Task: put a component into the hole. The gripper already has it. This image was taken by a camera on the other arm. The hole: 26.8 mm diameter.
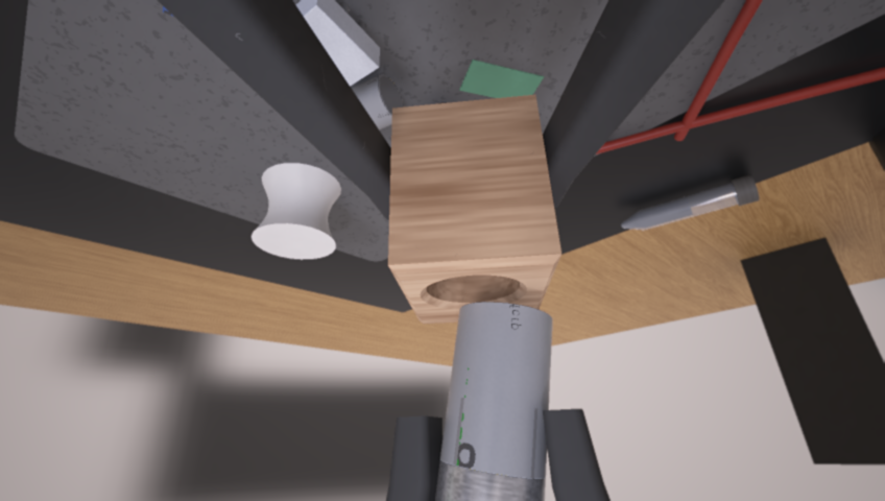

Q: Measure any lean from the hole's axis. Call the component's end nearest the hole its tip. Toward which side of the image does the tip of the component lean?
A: Right
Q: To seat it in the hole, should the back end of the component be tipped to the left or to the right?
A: right
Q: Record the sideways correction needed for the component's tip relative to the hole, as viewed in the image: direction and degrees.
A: Left, 10°
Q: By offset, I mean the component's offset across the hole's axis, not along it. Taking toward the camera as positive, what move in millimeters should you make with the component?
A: 2.1 mm
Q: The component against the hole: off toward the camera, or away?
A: away
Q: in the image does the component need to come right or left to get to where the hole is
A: left
